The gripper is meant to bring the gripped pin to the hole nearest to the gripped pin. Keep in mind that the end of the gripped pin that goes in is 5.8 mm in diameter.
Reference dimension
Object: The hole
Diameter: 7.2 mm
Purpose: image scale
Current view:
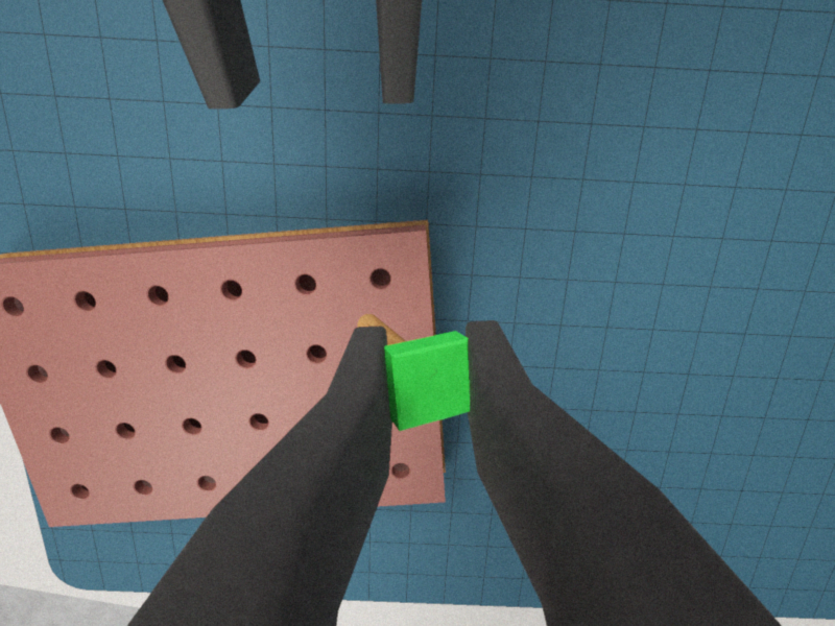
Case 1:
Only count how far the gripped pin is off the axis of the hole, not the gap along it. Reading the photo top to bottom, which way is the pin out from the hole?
Toward the bottom
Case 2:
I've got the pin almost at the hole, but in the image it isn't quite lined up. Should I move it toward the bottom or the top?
top
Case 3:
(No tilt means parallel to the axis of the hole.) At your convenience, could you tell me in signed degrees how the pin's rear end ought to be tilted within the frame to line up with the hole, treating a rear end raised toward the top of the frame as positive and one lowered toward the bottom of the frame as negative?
-3°
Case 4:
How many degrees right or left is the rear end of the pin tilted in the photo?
22° right.
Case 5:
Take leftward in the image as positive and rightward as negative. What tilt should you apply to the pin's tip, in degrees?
-22°
